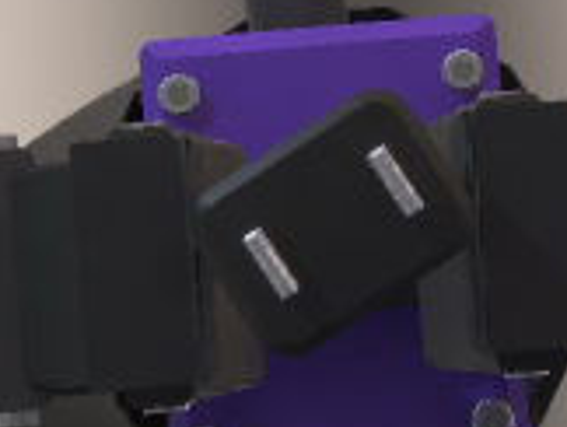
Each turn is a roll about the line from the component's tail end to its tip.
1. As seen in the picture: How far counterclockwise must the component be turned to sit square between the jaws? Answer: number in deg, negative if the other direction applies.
-28.6
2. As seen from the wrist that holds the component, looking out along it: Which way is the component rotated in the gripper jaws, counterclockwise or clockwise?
Clockwise
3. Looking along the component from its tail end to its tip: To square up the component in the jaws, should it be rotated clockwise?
No
